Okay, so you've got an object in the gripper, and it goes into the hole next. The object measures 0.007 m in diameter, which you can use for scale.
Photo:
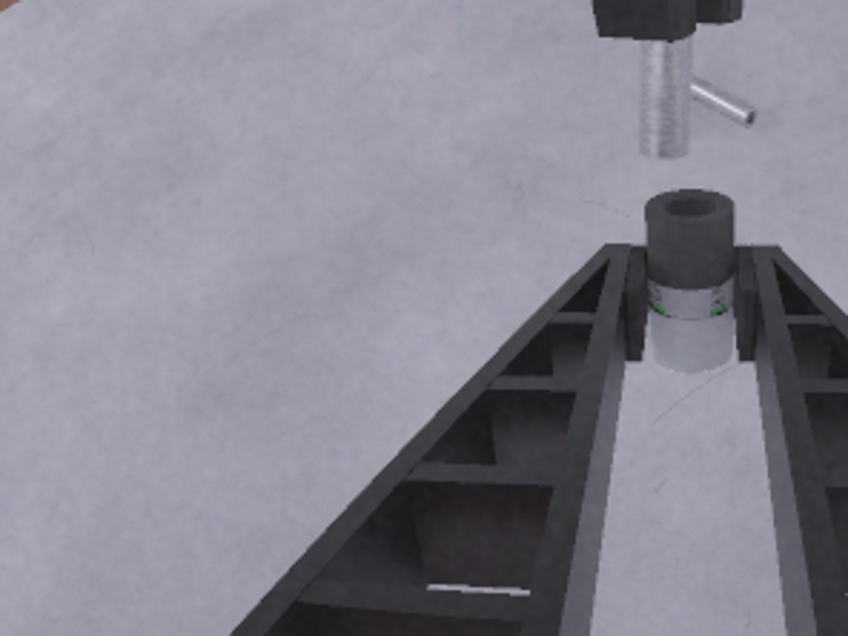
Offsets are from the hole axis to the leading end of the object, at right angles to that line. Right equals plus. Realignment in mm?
3 mm

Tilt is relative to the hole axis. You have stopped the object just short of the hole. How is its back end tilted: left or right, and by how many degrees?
Right, 3°

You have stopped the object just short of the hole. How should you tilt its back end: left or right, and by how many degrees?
Left, 3°

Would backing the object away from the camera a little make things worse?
Yes
